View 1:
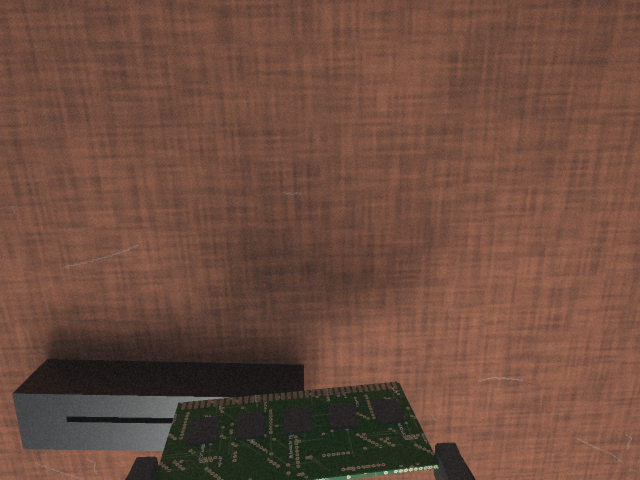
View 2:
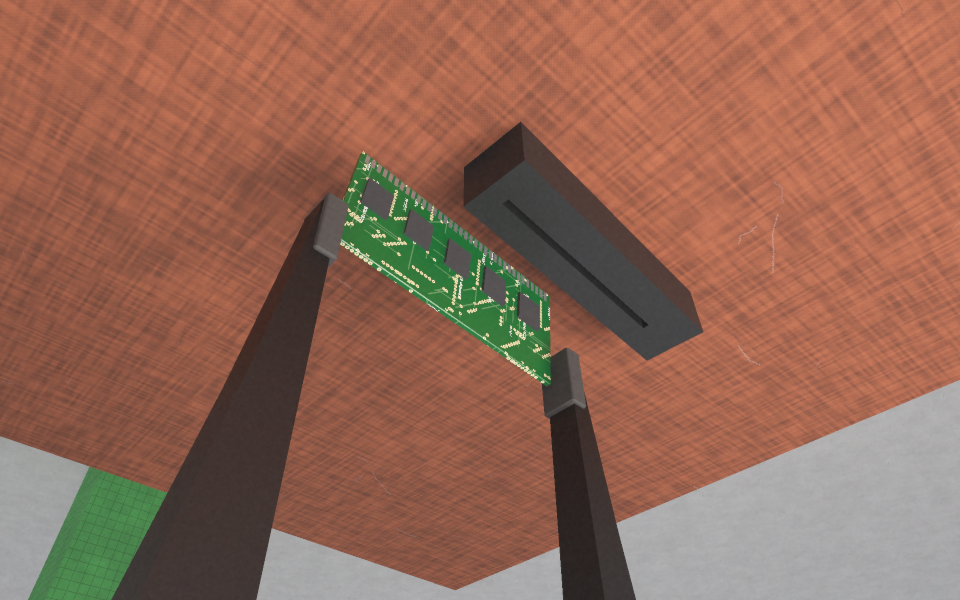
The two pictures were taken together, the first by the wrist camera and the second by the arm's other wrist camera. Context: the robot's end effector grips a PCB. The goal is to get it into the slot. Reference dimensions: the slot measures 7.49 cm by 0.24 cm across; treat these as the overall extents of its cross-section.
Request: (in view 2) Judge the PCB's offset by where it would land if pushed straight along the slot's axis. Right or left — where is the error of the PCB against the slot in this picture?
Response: Left
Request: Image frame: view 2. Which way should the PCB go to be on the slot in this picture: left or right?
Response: right
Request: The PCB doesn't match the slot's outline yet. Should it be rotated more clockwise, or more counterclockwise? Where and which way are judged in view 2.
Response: It should be rotated more clockwise.
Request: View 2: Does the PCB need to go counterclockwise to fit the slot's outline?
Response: No
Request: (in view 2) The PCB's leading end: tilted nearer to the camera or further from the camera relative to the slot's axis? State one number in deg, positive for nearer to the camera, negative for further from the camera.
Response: -3
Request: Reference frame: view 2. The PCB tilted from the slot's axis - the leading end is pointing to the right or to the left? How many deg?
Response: Right, 4°
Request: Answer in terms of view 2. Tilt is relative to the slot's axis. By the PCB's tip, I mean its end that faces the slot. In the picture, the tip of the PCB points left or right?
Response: right
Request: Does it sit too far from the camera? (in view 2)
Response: No.
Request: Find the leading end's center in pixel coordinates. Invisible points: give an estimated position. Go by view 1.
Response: (291, 393)
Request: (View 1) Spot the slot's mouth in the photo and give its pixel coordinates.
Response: (176, 420)
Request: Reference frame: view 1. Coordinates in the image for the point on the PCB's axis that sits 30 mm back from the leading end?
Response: (297, 462)
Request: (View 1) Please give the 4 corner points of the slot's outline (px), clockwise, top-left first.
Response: (68, 416), (280, 419), (280, 425), (69, 422)
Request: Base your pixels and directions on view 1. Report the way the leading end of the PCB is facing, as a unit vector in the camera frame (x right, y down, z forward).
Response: [-0.12, -0.28, 0.95]
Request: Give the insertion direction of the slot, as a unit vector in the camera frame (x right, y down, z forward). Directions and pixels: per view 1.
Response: [-0.04, -0.30, 0.95]
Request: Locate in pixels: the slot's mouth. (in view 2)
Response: (582, 270)
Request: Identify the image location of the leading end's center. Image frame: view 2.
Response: (462, 230)
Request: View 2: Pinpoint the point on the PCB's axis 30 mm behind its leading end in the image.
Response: (452, 299)
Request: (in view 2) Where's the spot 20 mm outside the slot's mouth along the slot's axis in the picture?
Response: (589, 315)
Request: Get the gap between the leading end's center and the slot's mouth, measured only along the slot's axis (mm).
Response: 3.2 mm
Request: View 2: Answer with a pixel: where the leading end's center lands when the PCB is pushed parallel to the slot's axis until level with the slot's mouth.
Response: (462, 223)
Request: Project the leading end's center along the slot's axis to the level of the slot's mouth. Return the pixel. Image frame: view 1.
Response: (291, 387)
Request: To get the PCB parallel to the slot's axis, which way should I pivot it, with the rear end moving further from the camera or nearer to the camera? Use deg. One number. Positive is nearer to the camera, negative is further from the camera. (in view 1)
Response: -2
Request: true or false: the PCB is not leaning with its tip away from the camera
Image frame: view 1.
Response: false
